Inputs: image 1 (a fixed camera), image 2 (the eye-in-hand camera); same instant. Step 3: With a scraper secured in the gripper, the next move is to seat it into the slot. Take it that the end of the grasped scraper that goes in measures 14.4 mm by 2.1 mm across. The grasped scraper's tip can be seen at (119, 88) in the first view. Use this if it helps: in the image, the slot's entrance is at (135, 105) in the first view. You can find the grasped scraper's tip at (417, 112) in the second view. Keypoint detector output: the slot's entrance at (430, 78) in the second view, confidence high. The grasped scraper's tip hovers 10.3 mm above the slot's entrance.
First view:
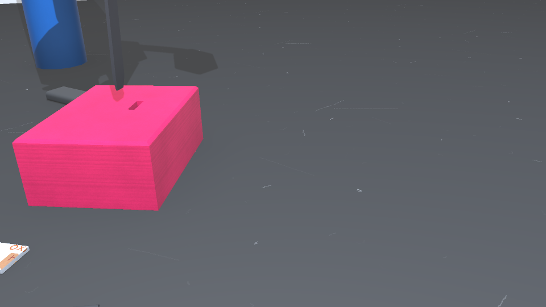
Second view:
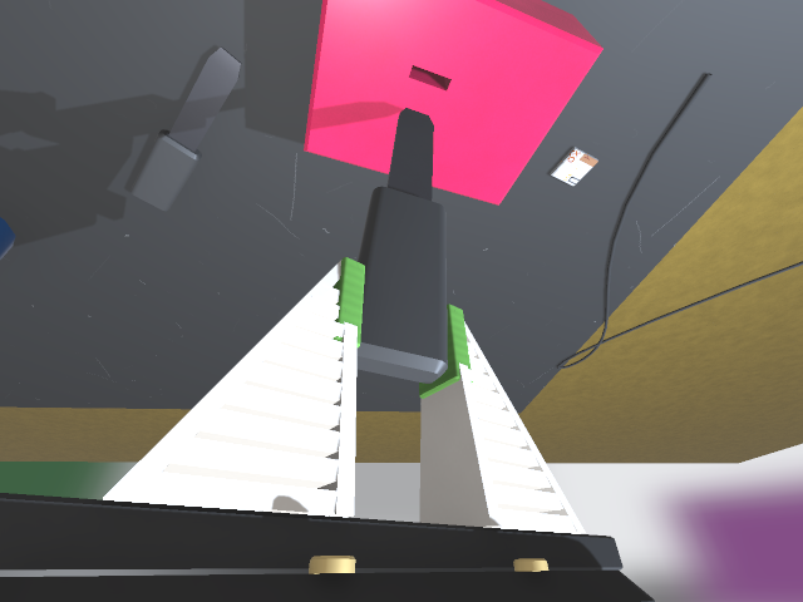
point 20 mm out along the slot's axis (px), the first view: (131, 75)
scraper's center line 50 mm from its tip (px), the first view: (111, 10)
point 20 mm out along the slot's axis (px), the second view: (433, 101)
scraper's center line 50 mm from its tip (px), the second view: (410, 180)
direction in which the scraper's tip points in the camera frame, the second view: [0.07, -0.77, 0.63]
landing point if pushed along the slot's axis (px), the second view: (416, 101)
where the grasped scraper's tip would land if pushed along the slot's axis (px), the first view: (122, 103)

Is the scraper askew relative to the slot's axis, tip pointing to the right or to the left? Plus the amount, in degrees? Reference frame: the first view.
left, 3 deg

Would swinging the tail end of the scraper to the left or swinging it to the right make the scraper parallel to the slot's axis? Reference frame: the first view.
left

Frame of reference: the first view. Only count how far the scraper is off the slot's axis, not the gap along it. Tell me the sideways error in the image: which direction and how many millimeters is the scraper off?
Left, 8.3 mm

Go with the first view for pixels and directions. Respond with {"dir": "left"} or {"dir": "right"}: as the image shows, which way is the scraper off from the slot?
{"dir": "left"}

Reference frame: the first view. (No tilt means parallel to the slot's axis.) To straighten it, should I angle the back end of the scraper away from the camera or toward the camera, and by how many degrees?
Toward the camera, 4 degrees

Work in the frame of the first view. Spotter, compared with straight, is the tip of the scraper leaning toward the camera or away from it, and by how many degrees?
Toward the camera, 4°

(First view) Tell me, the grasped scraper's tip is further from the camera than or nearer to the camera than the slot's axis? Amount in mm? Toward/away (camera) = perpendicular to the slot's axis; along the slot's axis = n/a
further, 6.3 mm

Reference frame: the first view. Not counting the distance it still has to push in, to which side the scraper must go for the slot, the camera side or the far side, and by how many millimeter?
To the camera side, 6.3 mm.

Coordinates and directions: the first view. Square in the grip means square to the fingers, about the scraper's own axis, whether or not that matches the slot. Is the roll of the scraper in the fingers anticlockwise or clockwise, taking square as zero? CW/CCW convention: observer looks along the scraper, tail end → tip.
anticlockwise

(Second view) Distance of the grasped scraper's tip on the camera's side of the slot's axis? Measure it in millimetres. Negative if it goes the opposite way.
-7.9

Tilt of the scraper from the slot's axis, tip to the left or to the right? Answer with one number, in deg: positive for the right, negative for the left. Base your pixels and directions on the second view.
4

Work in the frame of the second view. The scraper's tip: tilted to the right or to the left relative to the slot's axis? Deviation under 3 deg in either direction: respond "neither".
right
